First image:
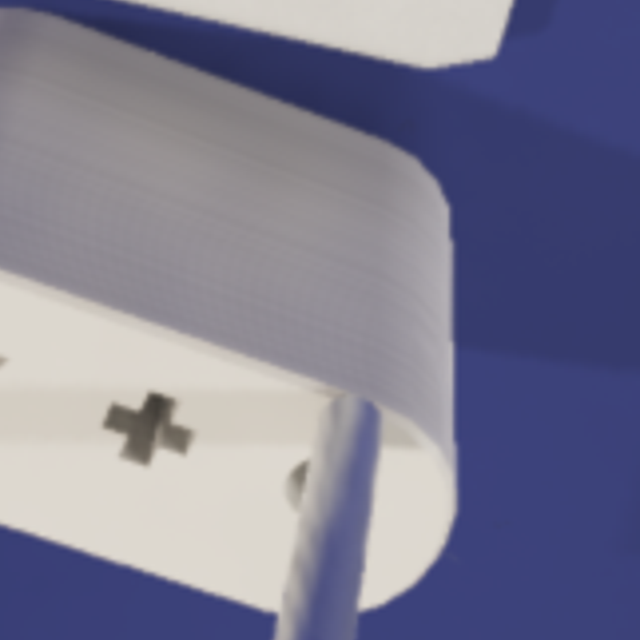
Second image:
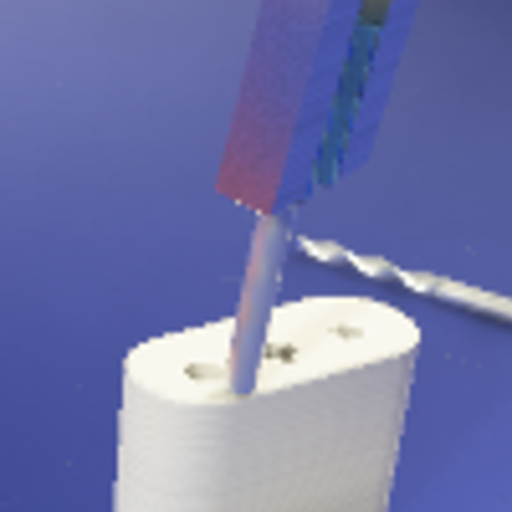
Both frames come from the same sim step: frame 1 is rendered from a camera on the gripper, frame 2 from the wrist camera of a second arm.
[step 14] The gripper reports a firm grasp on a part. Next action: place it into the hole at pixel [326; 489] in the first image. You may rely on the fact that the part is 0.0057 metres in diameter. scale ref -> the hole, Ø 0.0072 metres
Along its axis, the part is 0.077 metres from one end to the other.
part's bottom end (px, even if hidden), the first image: [352, 421]
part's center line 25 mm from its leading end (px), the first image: [317, 621]
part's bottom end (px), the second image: [237, 388]
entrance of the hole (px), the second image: [205, 372]
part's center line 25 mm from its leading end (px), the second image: [268, 253]
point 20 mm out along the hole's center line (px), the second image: [216, 266]
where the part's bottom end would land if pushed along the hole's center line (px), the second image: [237, 390]
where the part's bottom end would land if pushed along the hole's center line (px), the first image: [352, 418]

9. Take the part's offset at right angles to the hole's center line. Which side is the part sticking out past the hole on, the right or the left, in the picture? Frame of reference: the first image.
right

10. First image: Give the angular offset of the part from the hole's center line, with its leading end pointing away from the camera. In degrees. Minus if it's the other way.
4

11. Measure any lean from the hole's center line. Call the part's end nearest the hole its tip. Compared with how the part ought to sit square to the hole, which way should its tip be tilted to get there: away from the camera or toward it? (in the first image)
Toward it

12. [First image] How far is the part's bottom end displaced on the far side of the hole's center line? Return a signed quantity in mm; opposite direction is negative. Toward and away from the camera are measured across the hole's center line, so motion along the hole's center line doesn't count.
-7.7

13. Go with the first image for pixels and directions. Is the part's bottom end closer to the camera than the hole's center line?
yes

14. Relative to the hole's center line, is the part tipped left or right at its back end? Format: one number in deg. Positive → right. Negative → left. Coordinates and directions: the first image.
-4

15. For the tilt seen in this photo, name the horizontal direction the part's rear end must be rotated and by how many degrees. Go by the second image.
Left, 5°

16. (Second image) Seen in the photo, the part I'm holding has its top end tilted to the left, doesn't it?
No

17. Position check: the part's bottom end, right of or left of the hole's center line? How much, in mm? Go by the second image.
right, 5.8 mm

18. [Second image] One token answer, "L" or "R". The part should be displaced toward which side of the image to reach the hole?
L
